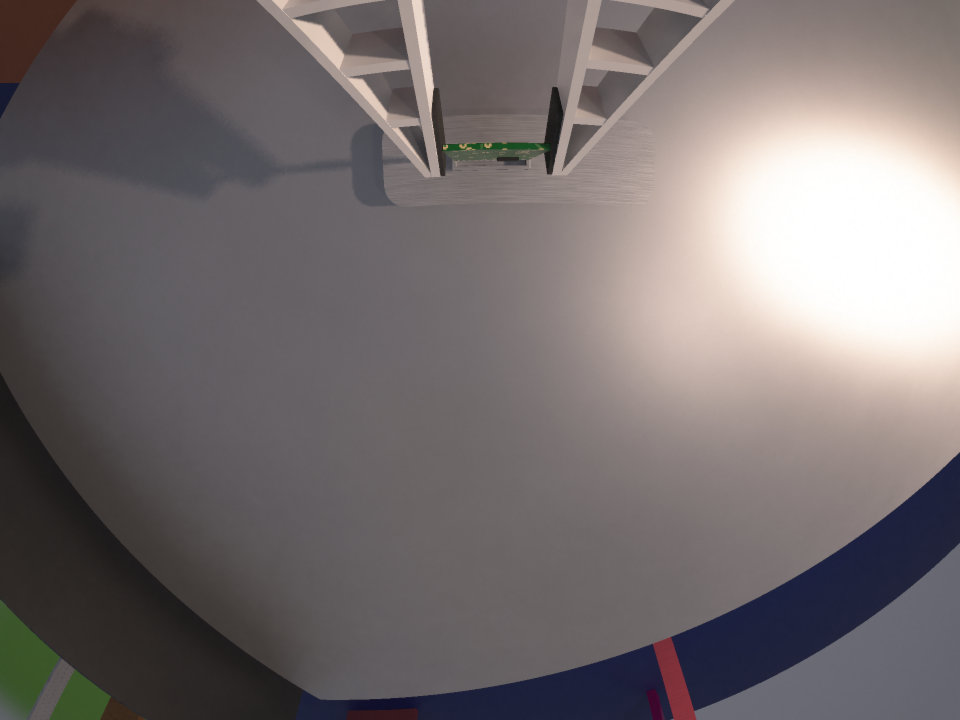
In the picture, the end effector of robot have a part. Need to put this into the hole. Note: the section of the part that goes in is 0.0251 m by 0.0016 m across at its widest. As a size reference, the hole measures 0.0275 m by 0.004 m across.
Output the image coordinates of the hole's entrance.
[491, 160]
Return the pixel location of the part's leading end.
[491, 158]
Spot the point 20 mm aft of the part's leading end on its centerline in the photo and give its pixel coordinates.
[493, 154]
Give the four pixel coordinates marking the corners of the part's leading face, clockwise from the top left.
[454, 156], [528, 155], [528, 160], [455, 161]
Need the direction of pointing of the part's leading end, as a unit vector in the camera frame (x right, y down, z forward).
[0.00, -0.41, 0.91]
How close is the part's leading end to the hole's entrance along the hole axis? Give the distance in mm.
Hard to tell when looking along the axis: probably 7 to 25 mm. A side view would settle it.
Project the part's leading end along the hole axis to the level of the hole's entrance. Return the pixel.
[490, 160]
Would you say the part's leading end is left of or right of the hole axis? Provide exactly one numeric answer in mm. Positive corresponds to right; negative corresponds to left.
-0.3
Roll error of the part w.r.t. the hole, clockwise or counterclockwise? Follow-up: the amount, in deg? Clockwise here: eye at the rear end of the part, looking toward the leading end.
0.0 degrees
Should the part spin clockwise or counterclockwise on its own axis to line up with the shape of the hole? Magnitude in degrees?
0.0 degrees
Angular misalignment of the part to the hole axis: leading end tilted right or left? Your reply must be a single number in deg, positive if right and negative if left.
0.0
